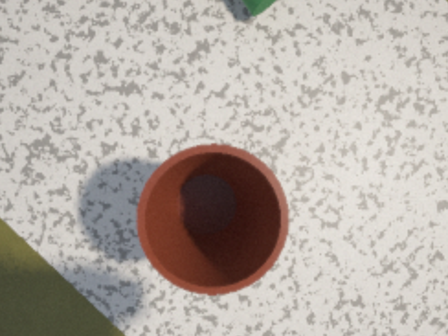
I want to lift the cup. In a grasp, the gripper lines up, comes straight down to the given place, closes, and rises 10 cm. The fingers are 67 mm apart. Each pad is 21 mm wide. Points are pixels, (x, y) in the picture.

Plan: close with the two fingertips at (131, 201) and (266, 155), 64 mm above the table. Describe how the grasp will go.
It's held firmly, and lifts cleanly.
